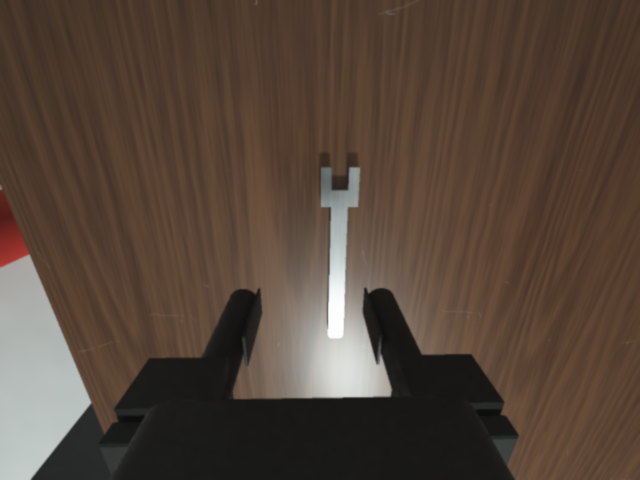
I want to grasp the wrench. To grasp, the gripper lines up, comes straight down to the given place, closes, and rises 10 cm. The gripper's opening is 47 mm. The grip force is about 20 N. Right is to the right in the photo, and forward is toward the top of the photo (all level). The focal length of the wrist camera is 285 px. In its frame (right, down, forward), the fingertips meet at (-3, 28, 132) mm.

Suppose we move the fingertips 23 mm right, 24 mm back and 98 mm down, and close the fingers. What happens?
The fingers miss it, and close on air.
